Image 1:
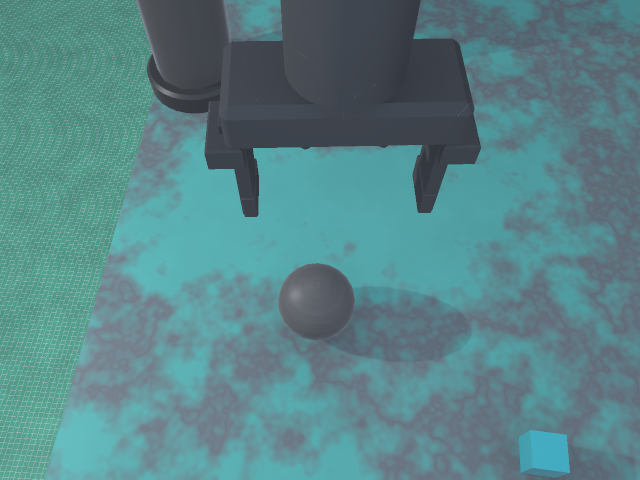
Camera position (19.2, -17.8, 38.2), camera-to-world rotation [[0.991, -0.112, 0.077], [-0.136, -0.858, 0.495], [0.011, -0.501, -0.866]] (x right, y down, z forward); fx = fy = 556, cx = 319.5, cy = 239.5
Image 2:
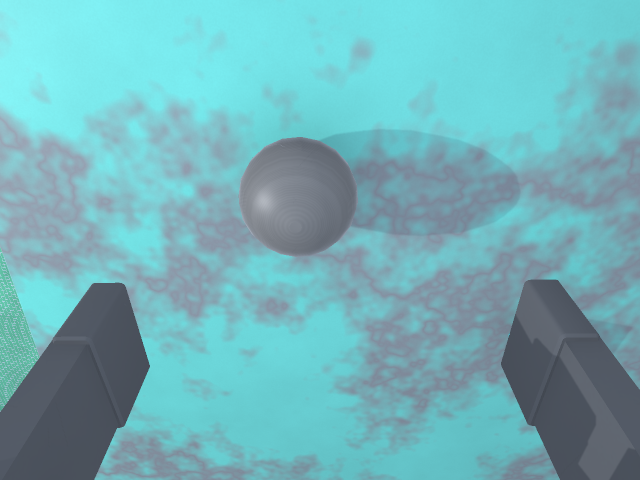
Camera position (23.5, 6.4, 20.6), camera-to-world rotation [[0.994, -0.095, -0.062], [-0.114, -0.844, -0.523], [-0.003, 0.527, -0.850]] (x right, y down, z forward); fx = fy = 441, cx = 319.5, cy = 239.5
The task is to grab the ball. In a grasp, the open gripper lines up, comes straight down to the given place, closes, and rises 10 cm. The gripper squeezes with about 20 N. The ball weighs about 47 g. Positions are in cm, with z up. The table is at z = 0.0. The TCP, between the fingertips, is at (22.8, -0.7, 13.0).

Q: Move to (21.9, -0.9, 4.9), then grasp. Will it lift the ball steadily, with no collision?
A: No.

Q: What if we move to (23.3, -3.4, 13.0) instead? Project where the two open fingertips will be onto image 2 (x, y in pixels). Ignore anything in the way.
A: (191, 402) and (518, 401)
